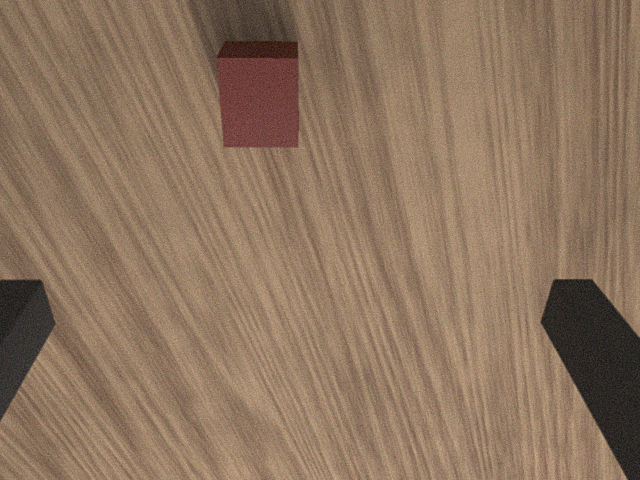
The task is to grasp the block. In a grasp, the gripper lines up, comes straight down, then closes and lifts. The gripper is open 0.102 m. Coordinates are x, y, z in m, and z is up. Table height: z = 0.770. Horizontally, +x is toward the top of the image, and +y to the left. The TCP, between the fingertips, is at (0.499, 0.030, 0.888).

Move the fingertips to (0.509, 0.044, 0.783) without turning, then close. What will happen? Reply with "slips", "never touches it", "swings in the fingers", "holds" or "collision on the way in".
holds
